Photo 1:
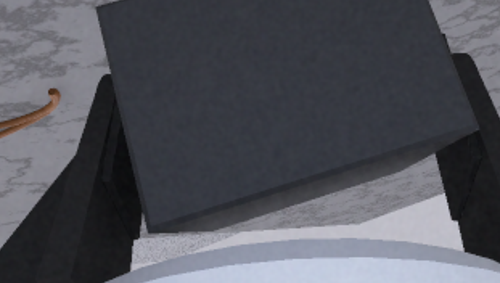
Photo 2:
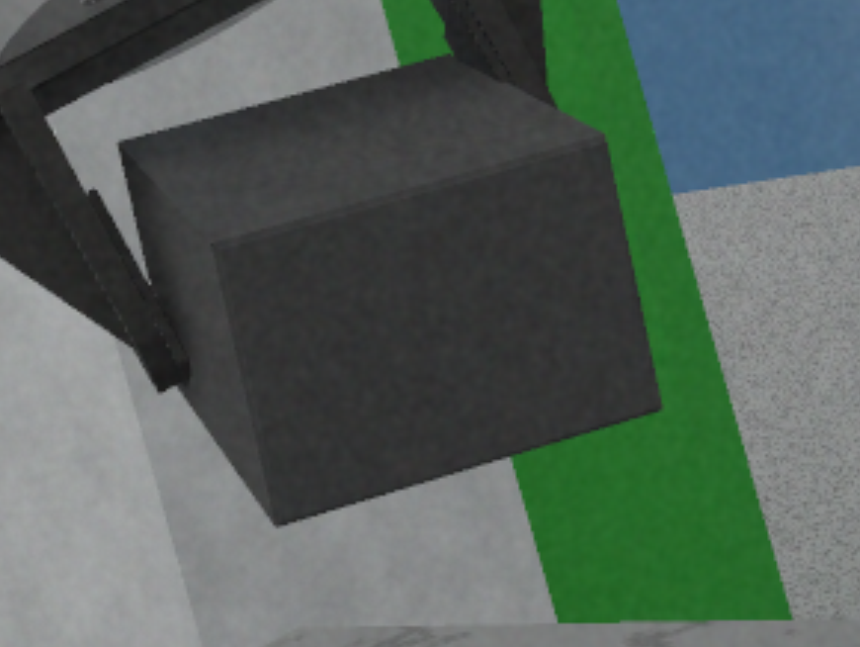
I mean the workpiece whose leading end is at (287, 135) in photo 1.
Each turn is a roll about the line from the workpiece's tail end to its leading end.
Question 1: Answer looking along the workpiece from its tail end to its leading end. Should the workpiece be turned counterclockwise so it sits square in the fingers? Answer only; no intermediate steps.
No
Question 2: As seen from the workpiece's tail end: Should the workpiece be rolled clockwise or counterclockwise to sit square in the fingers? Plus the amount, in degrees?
Clockwise, 14°
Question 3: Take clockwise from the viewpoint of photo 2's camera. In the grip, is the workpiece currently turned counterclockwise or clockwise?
Clockwise
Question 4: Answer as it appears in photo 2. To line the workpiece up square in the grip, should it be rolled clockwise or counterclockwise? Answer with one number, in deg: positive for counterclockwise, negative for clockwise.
14
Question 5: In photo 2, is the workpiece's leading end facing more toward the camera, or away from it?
Toward
